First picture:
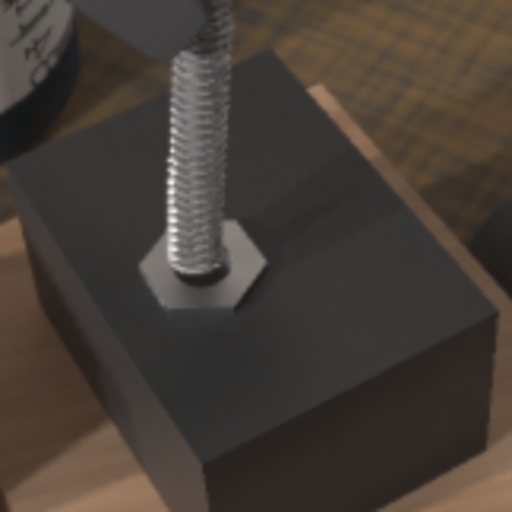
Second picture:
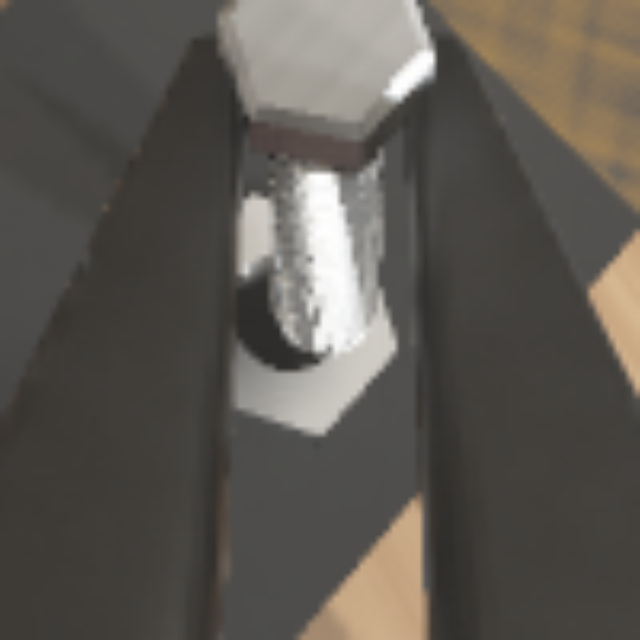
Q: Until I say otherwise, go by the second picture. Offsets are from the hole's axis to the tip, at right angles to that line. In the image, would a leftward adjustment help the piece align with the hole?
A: Yes

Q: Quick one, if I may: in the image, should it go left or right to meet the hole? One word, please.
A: left

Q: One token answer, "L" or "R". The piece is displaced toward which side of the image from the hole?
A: R

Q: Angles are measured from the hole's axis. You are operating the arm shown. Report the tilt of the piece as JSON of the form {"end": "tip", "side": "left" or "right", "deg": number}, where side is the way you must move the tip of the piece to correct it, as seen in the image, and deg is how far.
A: {"end": "tip", "side": "left", "deg": 19}

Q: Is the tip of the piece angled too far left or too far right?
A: Too far right

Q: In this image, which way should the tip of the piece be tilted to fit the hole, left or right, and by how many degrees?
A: Left, 19 degrees
